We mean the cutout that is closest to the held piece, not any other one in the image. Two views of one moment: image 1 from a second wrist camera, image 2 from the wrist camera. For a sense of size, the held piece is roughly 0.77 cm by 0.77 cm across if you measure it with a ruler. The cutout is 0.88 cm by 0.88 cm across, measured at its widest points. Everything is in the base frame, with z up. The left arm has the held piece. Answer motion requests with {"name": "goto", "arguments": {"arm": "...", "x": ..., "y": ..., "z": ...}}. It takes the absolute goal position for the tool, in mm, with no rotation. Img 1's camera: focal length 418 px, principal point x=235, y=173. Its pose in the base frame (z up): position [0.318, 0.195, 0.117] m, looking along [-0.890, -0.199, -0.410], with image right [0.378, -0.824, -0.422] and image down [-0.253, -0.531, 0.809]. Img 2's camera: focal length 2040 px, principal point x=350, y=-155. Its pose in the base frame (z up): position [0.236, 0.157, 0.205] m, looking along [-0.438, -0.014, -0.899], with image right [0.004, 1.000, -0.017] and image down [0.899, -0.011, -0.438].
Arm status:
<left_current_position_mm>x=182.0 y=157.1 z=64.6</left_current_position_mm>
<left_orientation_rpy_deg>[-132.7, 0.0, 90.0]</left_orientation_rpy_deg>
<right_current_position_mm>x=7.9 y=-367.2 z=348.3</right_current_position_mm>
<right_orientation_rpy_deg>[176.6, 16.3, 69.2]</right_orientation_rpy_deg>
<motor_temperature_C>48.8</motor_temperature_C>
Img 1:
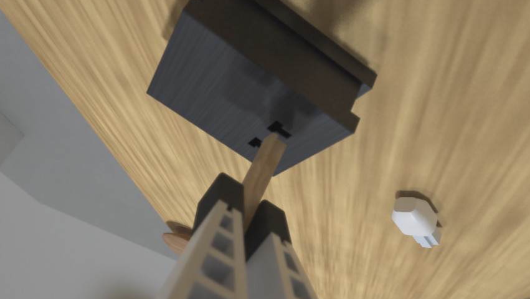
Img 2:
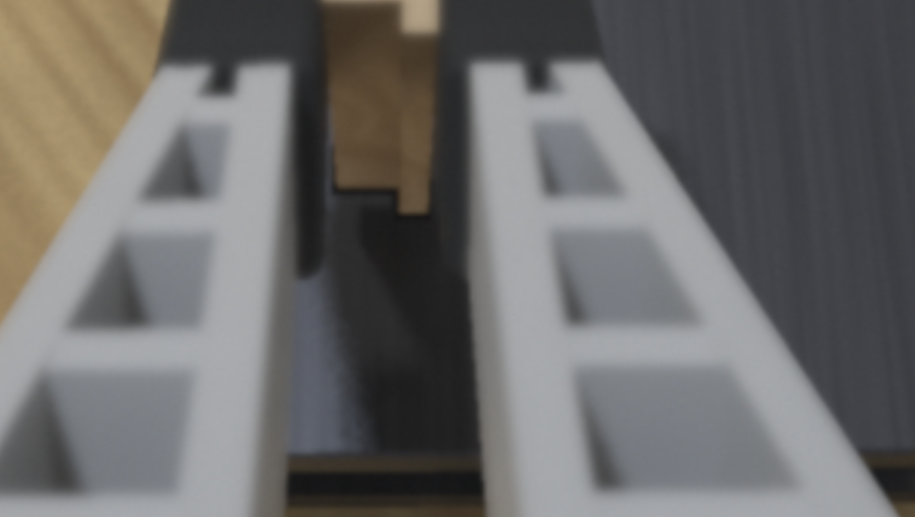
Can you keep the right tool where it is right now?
{"name": "goto", "arguments": {"arm": "right", "x": 7.9, "y": -367.2, "z": 348.3}}
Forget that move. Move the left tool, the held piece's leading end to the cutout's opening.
{"name": "goto", "arguments": {"arm": "left", "x": 180.3, "y": 157.1, "z": 58.9}}
